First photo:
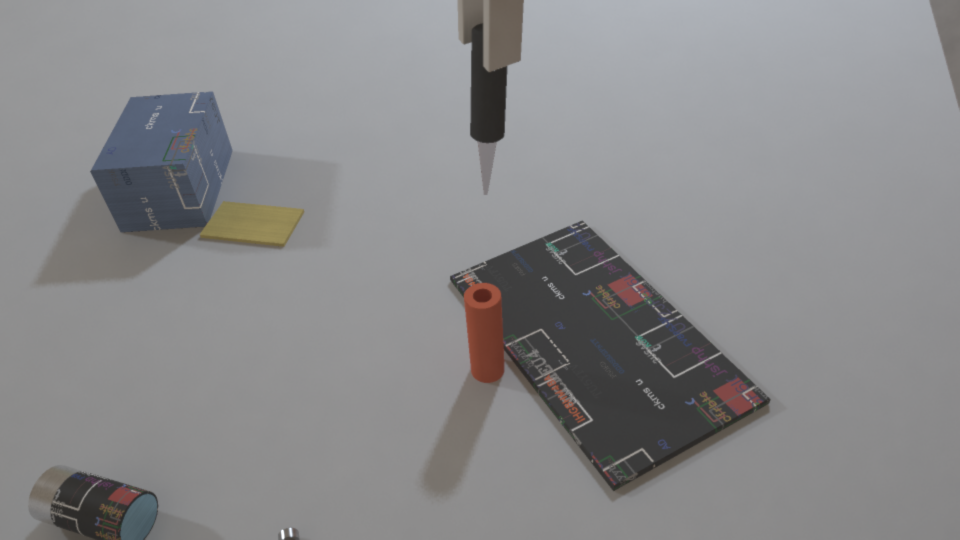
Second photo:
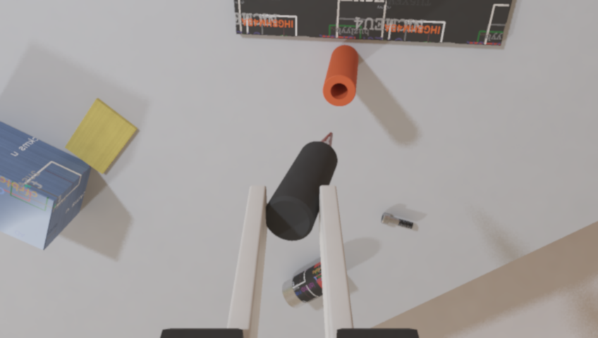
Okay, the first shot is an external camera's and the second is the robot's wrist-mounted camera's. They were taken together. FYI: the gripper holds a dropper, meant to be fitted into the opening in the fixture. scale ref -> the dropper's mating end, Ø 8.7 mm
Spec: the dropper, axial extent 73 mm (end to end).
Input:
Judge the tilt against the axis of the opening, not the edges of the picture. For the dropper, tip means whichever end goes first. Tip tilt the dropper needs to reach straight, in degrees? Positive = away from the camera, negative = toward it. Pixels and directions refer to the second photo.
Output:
-7°
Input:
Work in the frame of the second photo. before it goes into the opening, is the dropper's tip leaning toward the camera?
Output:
no
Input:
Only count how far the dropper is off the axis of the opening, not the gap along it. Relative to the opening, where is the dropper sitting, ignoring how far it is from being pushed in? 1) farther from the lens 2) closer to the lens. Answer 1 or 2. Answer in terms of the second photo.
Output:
2
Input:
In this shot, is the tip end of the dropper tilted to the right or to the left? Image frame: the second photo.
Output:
It's tilted to the right.
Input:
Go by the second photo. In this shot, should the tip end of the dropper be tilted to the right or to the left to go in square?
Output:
It should be tilted to the left.
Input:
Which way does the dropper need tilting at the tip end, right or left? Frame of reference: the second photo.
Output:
Left
